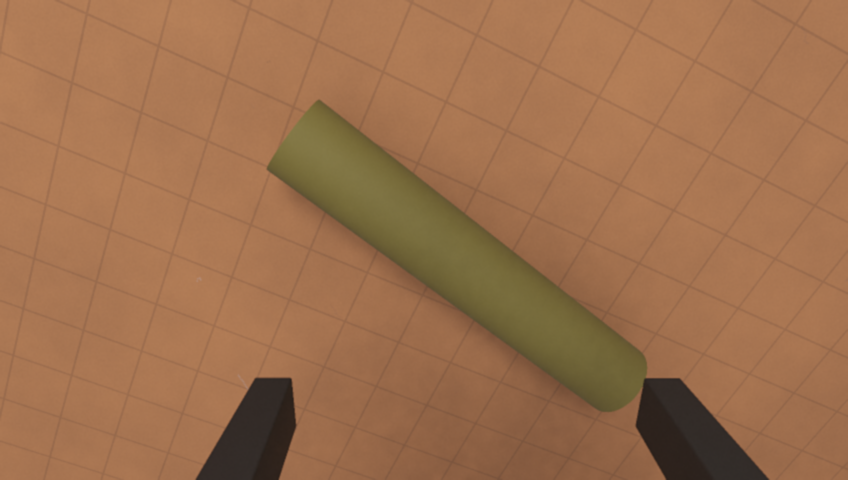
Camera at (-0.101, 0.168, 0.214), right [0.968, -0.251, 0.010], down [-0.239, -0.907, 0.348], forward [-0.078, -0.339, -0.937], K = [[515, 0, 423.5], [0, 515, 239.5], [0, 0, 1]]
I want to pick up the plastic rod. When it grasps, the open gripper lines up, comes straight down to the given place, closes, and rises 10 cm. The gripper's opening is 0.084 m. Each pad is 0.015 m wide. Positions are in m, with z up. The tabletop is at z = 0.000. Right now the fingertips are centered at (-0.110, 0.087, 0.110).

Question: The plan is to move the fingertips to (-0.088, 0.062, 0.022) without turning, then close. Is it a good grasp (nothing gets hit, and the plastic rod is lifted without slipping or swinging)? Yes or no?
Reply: No

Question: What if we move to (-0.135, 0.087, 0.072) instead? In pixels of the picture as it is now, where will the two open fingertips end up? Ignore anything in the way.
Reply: (244, 341) and (510, 342)

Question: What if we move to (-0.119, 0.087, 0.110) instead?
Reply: (259, 411) and (602, 411)
